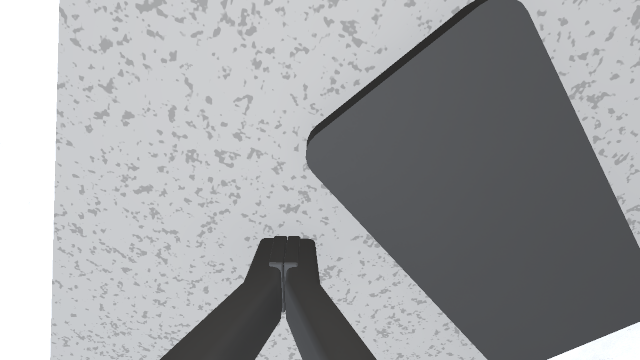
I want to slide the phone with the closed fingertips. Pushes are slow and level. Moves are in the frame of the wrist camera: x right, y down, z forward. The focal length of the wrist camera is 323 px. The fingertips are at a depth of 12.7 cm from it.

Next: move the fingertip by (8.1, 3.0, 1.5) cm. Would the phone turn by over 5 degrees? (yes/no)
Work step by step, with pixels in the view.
The push goes from (288, 259) to (475, 318).
In the view, it goes mostly right.
The center of mass is at (500, 234).
The push's line passes below the center of mass.
Pushing right, below the center of mass, turns it counterclockwise.
Answer: yes
